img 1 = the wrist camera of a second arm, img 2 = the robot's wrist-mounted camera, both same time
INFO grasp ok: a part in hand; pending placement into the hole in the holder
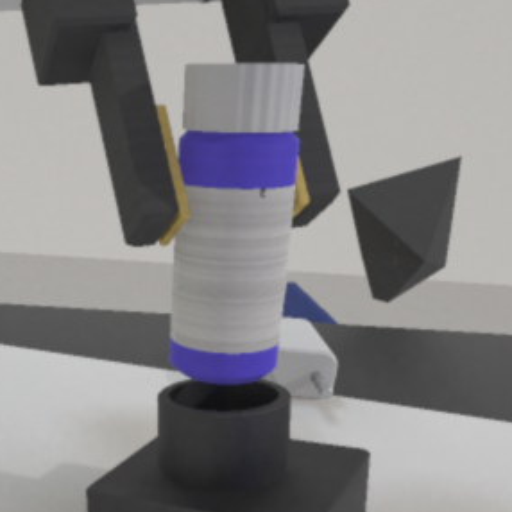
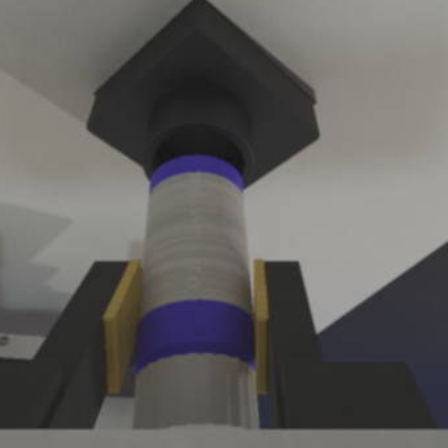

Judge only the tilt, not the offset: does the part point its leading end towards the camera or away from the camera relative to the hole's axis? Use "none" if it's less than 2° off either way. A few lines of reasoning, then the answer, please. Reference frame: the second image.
If it were straight, the part would be seen about 45° from end-on
It's seen about 49° from end-on
Its tail end leans 49 - 45 = 4° away from the camera, so its leading end points towards the camera
=> towards

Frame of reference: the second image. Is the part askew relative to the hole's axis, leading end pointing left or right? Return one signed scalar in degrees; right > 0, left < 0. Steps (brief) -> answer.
Leading end at (196, 181)
50 mm back along its center line: (196, 368)
If it were straight, that would be at (186, 360)
The difference has a component of 10.3 px right
At about 5.0 px/mm, that's 10.3 / 5.0 = 2.1 mm
Its tail end leans asin(2.1 / 50) = 2° that way, so its leading end points left
=> -2
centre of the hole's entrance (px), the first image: (223, 393)
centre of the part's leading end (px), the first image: (222, 368)
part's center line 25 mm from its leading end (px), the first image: (229, 261)
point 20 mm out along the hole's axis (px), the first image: (223, 310)
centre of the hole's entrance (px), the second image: (198, 166)
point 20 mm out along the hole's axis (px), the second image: (195, 220)
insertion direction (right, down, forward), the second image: [-0.03, -0.64, 0.77]
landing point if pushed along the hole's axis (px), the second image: (197, 166)
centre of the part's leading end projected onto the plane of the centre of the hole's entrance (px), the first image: (221, 394)
